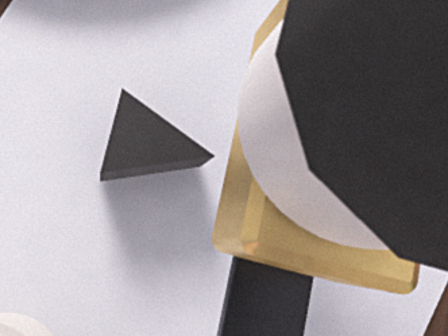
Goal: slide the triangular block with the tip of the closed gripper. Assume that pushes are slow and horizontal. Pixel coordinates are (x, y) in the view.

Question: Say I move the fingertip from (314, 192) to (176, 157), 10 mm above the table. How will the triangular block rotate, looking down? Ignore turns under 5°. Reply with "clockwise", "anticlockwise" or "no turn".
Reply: no turn
